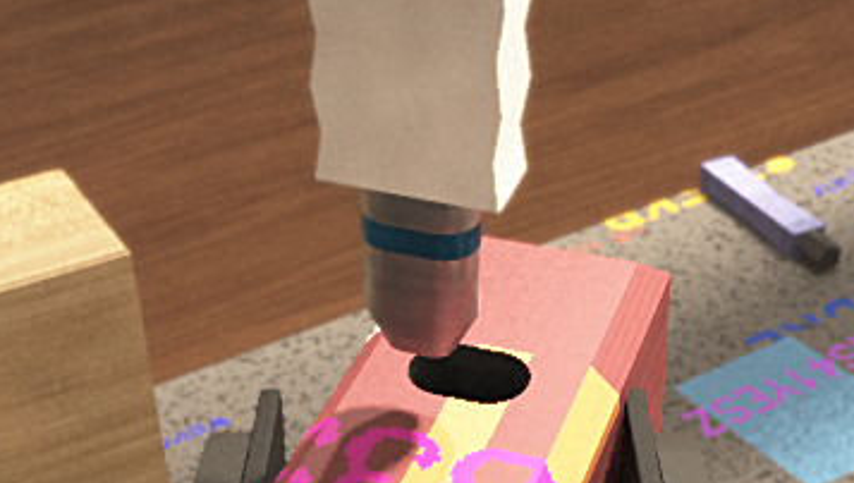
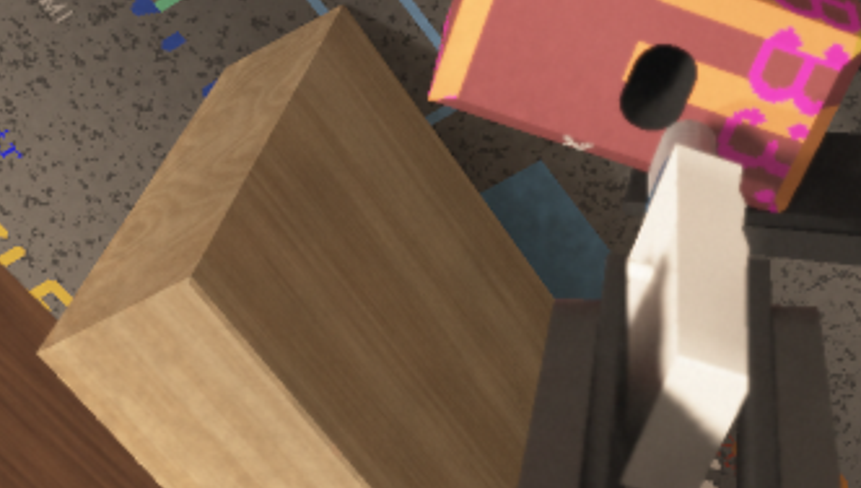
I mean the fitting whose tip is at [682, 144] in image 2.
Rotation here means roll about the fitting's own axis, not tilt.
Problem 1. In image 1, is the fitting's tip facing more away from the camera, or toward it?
away

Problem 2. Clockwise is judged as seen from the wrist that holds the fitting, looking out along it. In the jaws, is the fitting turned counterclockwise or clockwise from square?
clockwise

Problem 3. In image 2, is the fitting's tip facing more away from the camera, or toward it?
away
